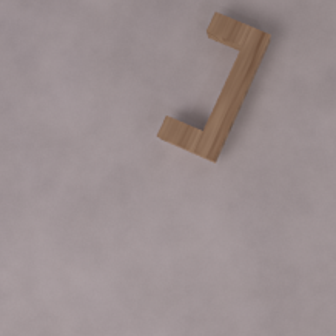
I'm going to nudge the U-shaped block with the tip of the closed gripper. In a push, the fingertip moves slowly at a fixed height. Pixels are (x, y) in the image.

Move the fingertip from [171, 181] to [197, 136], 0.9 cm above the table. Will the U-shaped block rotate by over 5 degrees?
No
